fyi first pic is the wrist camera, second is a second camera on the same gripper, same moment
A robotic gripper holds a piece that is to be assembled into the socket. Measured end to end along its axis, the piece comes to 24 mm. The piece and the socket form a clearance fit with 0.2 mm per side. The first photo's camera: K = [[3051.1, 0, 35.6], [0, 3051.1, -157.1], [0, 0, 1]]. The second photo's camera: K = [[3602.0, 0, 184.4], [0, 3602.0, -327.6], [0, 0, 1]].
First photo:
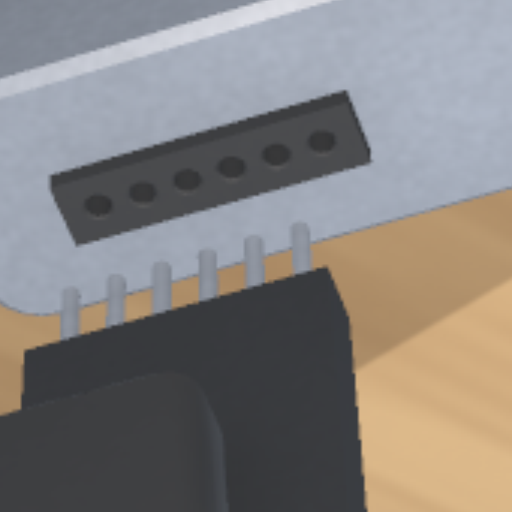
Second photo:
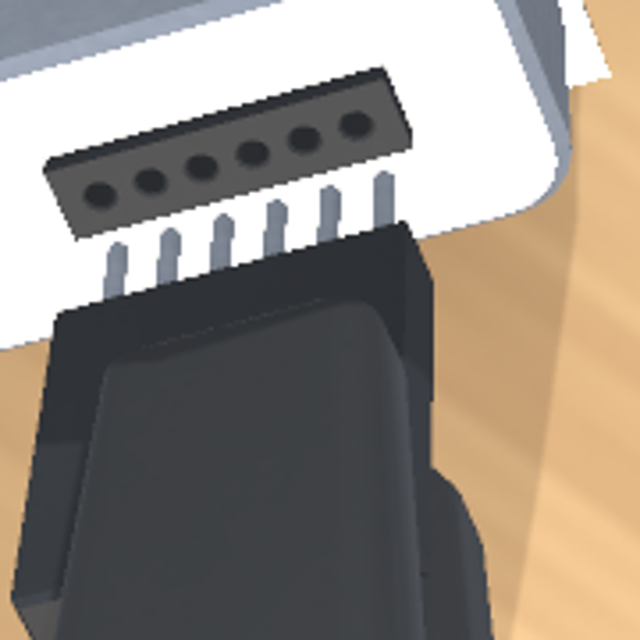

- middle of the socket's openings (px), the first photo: (209, 175)
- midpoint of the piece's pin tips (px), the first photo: (184, 262)
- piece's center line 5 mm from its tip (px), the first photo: (185, 323)
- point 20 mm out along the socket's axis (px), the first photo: (213, 423)
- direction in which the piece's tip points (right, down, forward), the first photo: [0.03, -0.51, 0.86]
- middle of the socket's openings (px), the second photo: (227, 161)
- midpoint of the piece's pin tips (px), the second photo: (250, 215)
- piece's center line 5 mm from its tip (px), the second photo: (244, 285)
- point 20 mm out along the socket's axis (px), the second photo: (204, 452)
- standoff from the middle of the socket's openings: 5.8 mm
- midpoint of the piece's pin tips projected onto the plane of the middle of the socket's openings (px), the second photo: (255, 138)
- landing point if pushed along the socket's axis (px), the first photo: (184, 196)
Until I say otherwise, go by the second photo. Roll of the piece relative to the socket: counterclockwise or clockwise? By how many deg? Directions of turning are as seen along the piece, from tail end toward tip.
0.0°
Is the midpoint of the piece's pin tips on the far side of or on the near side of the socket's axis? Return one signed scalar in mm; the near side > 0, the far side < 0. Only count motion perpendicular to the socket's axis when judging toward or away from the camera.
1.5
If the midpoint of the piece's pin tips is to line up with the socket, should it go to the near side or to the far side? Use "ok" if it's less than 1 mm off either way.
far side
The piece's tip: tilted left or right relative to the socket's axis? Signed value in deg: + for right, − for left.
0.6
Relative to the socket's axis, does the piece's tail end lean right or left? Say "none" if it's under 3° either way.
none
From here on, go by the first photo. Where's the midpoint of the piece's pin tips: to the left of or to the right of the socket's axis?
left
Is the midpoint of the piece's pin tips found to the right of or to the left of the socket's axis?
left
